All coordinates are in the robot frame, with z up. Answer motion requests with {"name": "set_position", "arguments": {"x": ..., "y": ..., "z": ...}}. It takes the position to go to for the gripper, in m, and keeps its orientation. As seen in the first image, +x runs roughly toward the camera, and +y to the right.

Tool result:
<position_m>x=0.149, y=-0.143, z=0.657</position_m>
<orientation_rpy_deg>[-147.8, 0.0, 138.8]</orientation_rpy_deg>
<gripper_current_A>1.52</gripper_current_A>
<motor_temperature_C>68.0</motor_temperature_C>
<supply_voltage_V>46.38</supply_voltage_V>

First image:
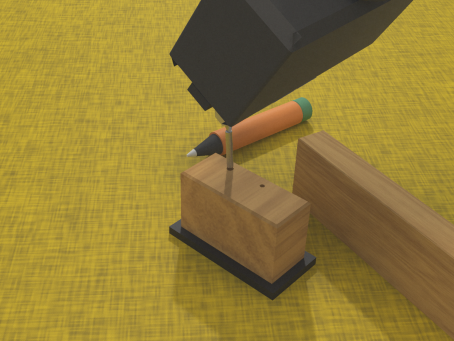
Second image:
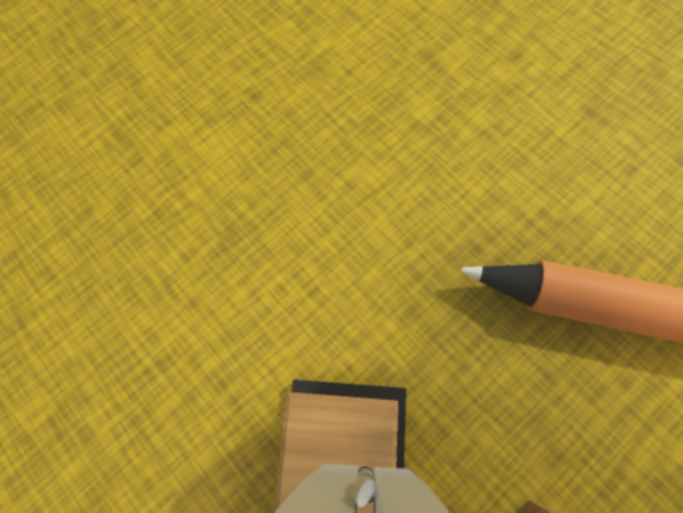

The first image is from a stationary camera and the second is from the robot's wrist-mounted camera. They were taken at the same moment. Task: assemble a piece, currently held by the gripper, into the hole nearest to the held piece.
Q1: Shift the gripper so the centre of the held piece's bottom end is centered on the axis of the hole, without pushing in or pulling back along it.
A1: {"name": "set_position", "arguments": {"x": 0.149, "y": -0.143, "z": 0.657}}
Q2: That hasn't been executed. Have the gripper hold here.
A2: {"name": "set_position", "arguments": {"x": 0.149, "y": -0.143, "z": 0.657}}
